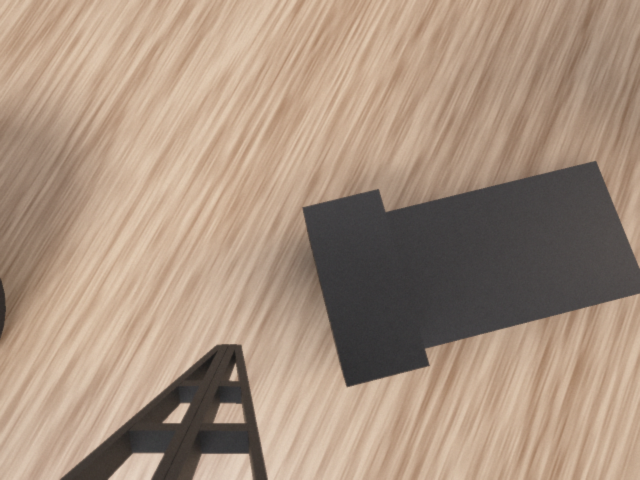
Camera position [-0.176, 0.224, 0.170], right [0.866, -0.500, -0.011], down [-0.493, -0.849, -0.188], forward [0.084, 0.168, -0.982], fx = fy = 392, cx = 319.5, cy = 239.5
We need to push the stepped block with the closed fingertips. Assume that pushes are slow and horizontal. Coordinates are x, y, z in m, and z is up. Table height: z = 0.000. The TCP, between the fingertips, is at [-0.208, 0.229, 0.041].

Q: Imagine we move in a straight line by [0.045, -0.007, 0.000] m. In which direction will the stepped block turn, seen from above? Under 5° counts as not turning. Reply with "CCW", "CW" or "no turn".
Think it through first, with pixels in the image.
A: The push goes from [229, 350] to [362, 298].
In the image, it goes mostly right.
The center of mass is at [432, 270]. Projected to the push's height, it's at [454, 262].
The push's line passes through the center of mass.
Pushing right, through the center of mass, slides it with almost no turn.
Answer: no turn
